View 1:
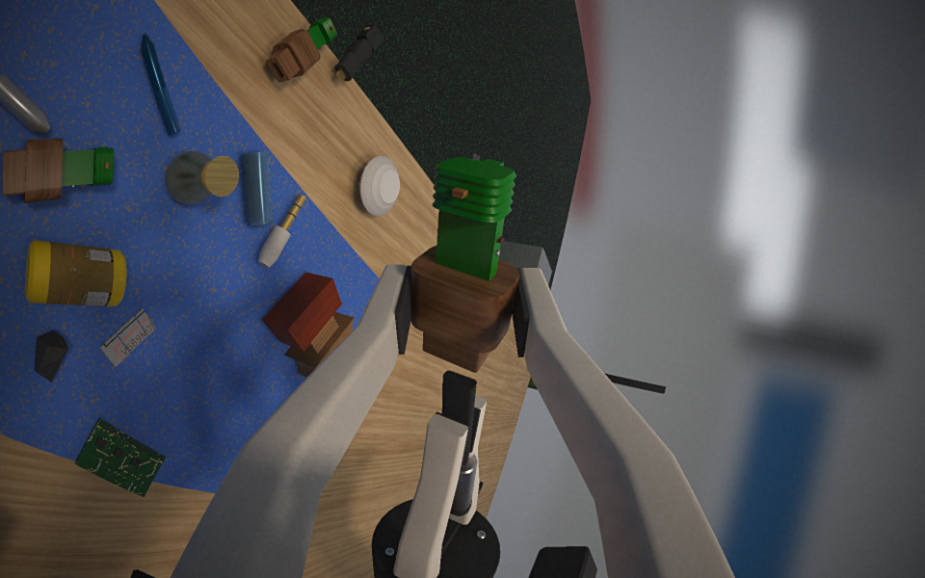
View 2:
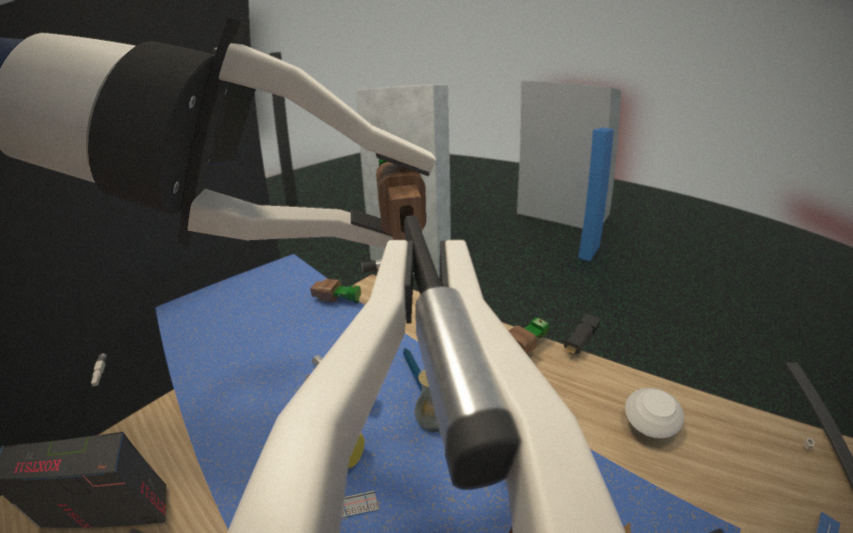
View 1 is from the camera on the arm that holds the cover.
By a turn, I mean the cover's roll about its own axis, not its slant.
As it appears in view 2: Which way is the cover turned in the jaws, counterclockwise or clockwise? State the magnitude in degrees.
Counterclockwise, 26°
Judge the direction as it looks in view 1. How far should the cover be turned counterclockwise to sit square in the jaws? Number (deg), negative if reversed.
26
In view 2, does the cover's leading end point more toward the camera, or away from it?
Toward
